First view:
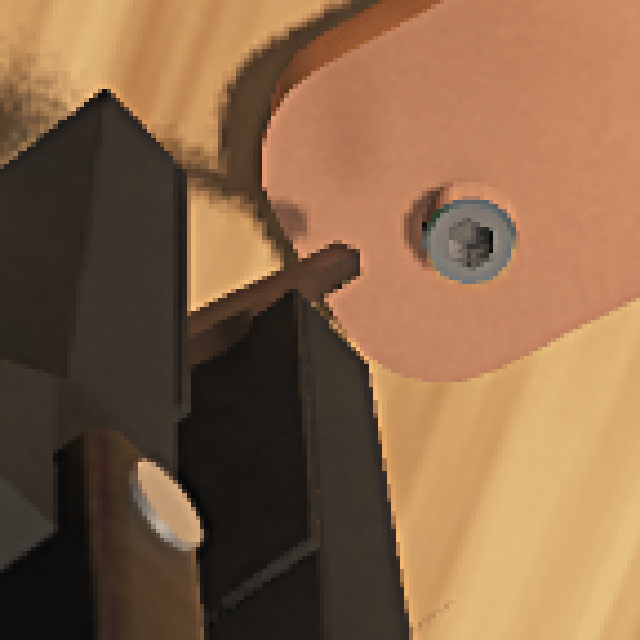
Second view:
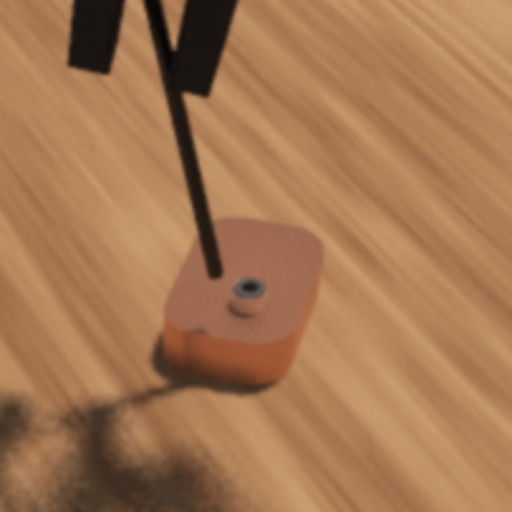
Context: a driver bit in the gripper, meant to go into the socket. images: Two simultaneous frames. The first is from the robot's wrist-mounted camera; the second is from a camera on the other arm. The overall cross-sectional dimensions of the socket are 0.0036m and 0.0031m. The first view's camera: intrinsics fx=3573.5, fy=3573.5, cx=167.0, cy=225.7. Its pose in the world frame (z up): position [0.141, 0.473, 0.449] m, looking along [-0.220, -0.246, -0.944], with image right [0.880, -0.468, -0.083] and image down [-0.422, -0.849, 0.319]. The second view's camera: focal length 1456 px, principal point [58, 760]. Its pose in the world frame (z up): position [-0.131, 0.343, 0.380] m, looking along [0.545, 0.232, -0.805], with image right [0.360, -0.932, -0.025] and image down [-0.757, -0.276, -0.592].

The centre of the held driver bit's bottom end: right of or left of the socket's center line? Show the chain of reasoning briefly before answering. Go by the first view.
Tip at [341, 263], socket at [470, 244]
Gap along the axis ≈ 6.4 mm
Pushed straight in, it lands at [344, 234]
Its miss has a component of 126.4 px left
Scale that way ≈ 14.1 px/mm
Offset = 126.4 / 14.1 = 9.0 mm
Answer: Left

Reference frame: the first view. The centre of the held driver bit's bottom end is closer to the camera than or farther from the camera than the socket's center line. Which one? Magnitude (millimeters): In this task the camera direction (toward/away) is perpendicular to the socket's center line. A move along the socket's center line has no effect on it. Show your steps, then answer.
The first view: tip at [341, 263], socket at [470, 244]
The second view: tip at [216, 275], socket at [249, 286]
Let g be the gap along the axis, d the offset away from the first view's camera, and s the offset to the right in the first view
s ≈ -9.0 mm
In the first view it looks 1.4 mm out along the axis: 0.32 g + 0.94 d + 0.05 s = 1.4
In the second view it looks 1.6 mm out along the axis: 0.81 g - 0.4 d + 0.42 s = 1.6
Solving: g = 6.5 mm, d = -0.3 mm
Answer: Closer, 0.3 mm

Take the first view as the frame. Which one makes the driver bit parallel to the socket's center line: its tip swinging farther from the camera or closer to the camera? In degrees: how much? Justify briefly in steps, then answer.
Tip at [341, 263]
30 mm back along its center line: [260, 305]
If it were straight, that would be at [323, 424]
The difference has a component of 107.4 px closer to the camera
At about 15.22 px/mm, that's 107.4 / 15.22 = 7.1 mm
Its back end leans asin(7.1 / 30) = 14° that way, so its tip points farther from the camera
Answer: Closer, 14 degrees

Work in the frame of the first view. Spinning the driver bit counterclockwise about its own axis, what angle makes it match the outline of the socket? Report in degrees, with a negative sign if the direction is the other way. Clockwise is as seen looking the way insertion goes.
-9

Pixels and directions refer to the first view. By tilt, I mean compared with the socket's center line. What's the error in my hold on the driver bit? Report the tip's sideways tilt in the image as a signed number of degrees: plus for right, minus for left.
8°

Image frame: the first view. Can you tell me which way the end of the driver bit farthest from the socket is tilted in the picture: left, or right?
Left
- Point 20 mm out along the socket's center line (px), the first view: [469, 343]
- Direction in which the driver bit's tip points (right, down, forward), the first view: [0.21, -0.08, 0.97]
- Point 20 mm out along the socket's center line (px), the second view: [258, 192]
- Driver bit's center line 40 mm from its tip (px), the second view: [167, 66]
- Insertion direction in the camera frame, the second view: [0.03, 0.59, 0.81]
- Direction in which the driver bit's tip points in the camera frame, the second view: [0.28, 0.64, 0.71]
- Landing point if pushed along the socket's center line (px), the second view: [214, 305]

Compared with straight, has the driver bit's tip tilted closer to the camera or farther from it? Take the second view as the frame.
Closer to the camera.

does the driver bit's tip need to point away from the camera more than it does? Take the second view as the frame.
yes
